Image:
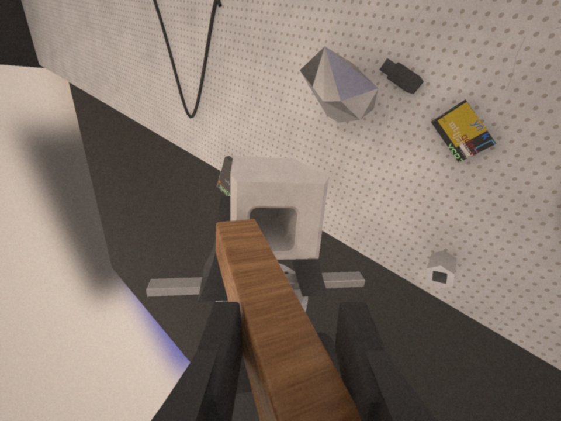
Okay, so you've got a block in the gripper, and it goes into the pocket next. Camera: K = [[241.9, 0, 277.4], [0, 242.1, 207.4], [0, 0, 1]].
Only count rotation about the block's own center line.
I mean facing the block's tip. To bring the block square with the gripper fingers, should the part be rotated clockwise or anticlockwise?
Clockwise

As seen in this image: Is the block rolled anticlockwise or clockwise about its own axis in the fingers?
Clockwise
